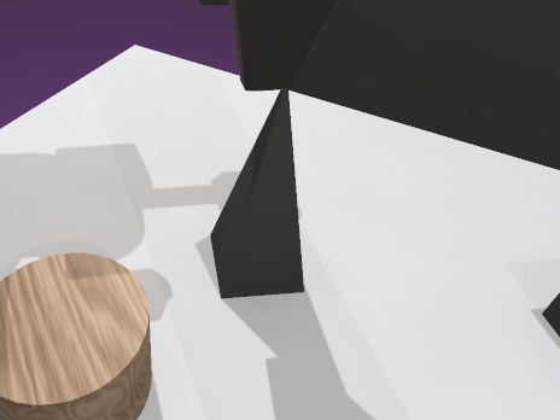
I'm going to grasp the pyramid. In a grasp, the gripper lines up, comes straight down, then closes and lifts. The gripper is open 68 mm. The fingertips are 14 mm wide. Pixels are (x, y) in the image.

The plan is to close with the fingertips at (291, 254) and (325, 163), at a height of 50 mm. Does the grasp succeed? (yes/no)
no
